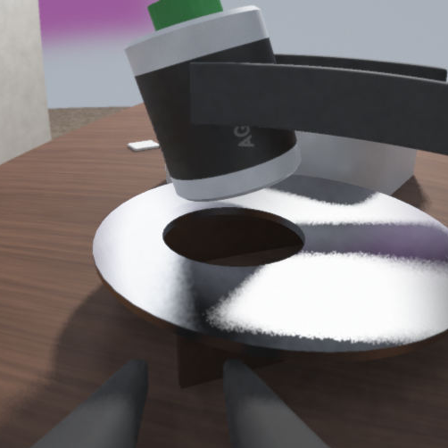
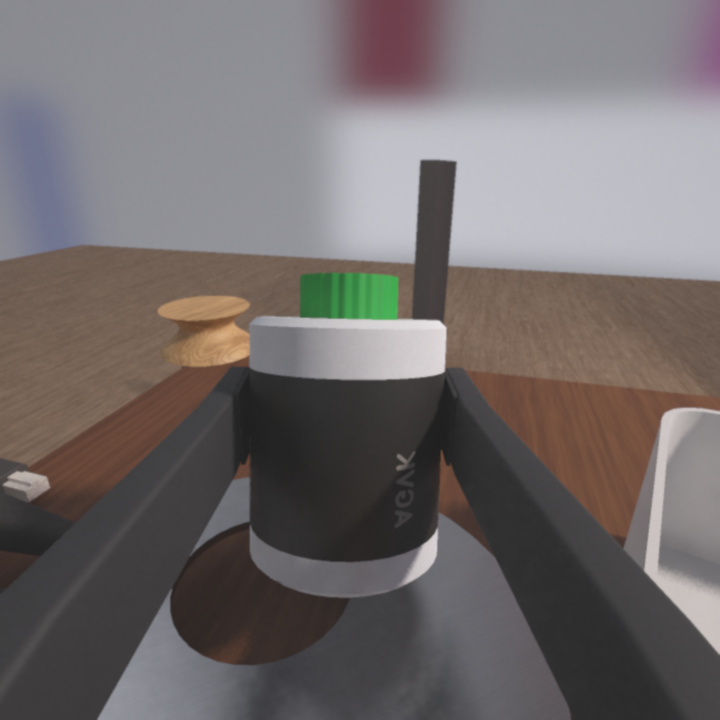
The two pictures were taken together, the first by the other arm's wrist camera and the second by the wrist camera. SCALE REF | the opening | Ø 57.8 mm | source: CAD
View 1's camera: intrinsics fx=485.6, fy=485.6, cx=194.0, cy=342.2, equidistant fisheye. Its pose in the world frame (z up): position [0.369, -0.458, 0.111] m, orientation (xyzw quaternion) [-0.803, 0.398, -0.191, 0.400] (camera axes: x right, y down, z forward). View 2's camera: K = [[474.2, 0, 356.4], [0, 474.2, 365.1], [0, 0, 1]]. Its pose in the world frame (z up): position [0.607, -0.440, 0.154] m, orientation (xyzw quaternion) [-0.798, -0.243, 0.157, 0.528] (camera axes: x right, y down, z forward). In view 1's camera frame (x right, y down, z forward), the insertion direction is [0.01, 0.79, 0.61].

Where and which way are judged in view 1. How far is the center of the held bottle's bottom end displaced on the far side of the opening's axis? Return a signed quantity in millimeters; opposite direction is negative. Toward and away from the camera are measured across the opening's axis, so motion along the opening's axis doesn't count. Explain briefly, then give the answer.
View 1: leading end at (239, 177), opening at (233, 233)
View 2: leading end at (343, 546), opening at (264, 578)
Let g be the gap along the axis, d the offset away from view 1's camera, and s the offset to the right in view 1
s ≈ 1.5 mm
In view 1 it looks 24.8 mm out along the axis: 0.91 g + 0.41 d = 24.8
In view 2 it looks 24.6 mm across the axis (right is positive): 0.96 d - 0.27 s = 24.6
Solving: g = 15.5 mm, d = 26.0 mm
So: 26.0

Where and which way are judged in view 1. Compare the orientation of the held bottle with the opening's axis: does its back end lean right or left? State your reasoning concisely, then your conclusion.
Leading end at (239, 177)
50 mm back along its center line: (205, 67)
If it were straight, that would be at (241, 63)
The difference has a component of 36.2 px left
At about 2.48 px/mm, that's 36.2 / 2.48 = 14.6 mm
Its back end leans asin(14.6 / 50) = 17° that way, so its leading end points right
So: Left
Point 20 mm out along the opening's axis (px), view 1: (235, 186)
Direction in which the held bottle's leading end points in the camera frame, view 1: [0.30, 0.78, 0.55]
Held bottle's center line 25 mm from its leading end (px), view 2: (345, 468)
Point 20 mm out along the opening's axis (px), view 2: (259, 530)
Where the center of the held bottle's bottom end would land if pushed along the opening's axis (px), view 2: (344, 584)
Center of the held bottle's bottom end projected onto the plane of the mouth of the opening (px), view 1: (238, 209)

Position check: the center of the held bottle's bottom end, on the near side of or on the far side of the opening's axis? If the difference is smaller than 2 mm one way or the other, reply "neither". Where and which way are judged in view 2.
Near side
